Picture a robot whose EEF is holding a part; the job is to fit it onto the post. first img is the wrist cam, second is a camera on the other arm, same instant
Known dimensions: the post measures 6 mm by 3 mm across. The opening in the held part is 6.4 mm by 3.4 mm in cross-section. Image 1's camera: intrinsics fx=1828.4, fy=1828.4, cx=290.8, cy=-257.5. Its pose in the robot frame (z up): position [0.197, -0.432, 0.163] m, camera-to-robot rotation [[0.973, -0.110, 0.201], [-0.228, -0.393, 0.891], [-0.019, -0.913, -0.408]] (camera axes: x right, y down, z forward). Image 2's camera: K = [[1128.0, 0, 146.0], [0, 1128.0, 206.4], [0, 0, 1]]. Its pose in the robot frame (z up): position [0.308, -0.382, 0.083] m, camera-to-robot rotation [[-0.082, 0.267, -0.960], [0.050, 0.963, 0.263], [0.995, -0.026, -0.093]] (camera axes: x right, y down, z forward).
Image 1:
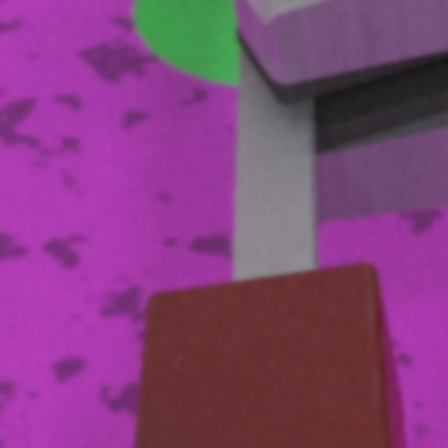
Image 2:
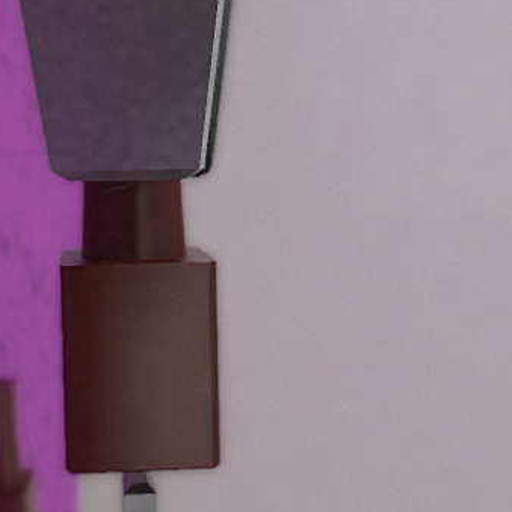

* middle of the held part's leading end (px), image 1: (276, 348)
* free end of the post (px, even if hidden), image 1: (277, 323)
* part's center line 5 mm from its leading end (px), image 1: (276, 400)
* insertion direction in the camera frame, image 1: [-0.01, -0.40, 0.92]
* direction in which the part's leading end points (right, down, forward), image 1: [-0.01, -0.40, 0.92]
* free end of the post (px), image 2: (138, 476)
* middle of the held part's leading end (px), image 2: (138, 447)
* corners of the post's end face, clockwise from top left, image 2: (129, 469), (145, 469), (148, 483), (131, 483)
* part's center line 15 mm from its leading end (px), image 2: (134, 281)
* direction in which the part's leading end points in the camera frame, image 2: [0.02, 1.00, 0.05]
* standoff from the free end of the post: 3 mm
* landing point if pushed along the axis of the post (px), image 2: (139, 476)
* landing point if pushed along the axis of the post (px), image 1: (275, 322)
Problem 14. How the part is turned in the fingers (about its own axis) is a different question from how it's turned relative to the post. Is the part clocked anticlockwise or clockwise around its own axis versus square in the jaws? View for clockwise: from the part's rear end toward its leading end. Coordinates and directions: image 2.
anticlockwise
